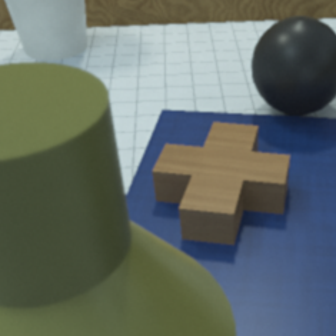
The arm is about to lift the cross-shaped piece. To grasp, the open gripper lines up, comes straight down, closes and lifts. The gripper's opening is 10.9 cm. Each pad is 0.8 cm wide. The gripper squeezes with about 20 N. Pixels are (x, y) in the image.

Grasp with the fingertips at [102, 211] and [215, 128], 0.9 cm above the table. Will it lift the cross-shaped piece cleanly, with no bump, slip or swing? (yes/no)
no
